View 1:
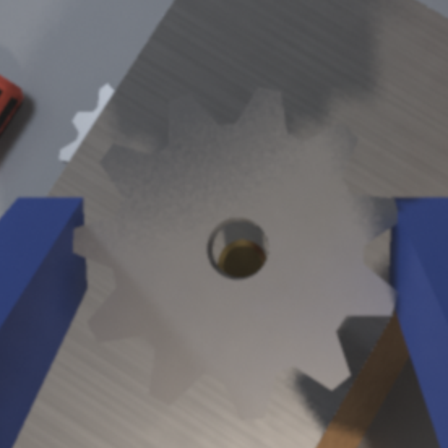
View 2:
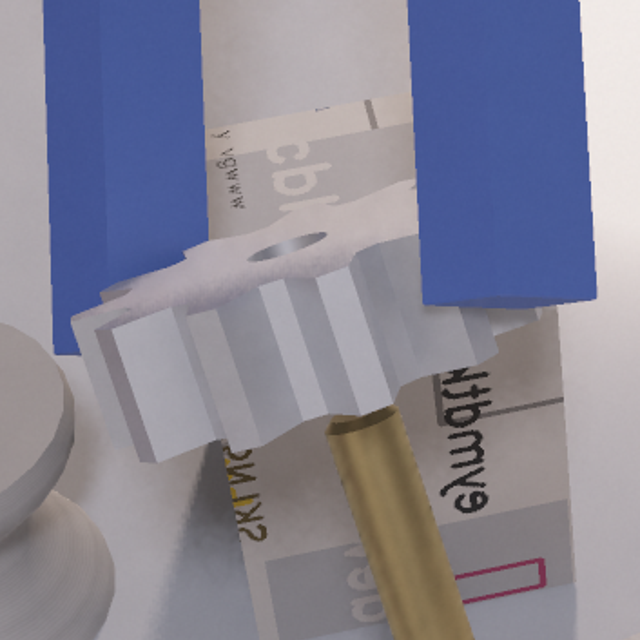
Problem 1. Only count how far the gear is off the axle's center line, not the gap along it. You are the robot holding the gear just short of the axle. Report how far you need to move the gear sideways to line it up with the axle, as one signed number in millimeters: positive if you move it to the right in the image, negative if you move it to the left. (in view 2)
+2.0 mm
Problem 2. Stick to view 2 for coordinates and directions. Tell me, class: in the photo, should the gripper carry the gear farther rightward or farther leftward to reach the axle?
It should carry it farther rightward.
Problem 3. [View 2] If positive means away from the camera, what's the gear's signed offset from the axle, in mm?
-2.2 mm
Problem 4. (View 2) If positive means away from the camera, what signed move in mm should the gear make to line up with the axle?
+2.2 mm
